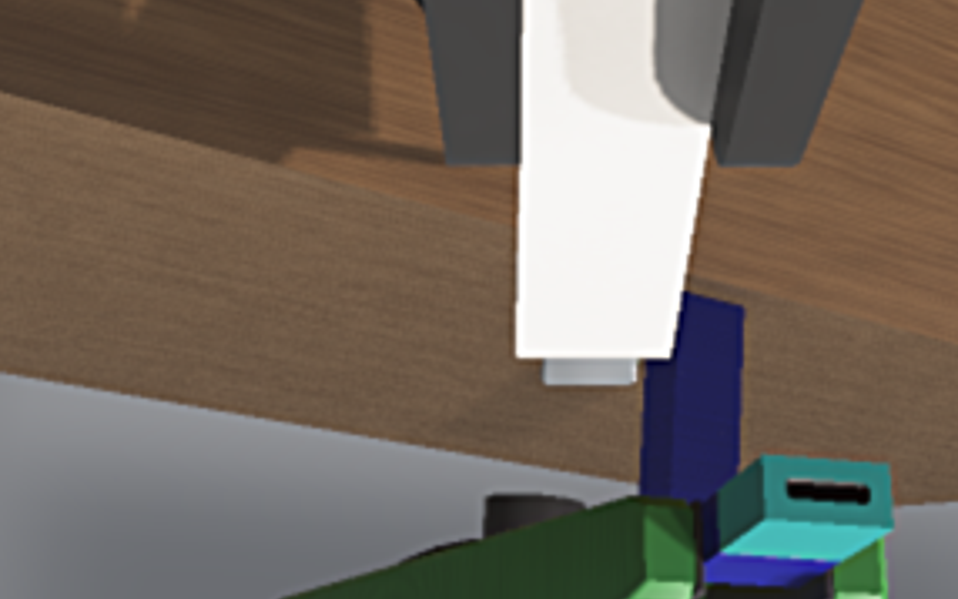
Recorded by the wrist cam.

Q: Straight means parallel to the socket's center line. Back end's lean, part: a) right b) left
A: b

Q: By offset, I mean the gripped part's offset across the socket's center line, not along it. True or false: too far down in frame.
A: False

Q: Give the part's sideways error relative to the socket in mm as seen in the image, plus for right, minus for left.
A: -26.9 mm
